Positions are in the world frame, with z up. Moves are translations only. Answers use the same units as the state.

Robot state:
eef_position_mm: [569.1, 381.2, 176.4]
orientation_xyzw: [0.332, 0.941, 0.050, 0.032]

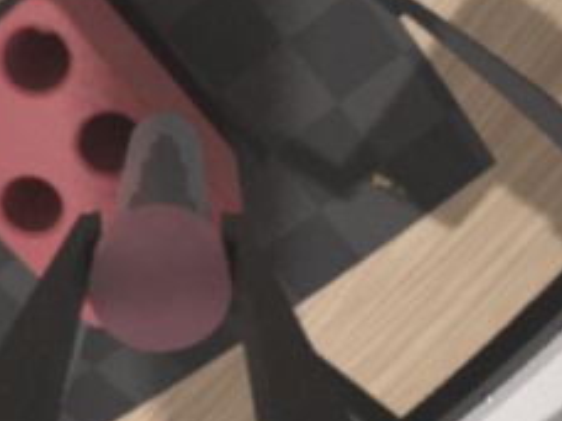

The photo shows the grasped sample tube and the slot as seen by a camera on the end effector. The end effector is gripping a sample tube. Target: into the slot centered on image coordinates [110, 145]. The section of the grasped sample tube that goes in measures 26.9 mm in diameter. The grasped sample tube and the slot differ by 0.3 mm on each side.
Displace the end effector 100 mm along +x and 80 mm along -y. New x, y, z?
[669.1, 301.2, 176.4]
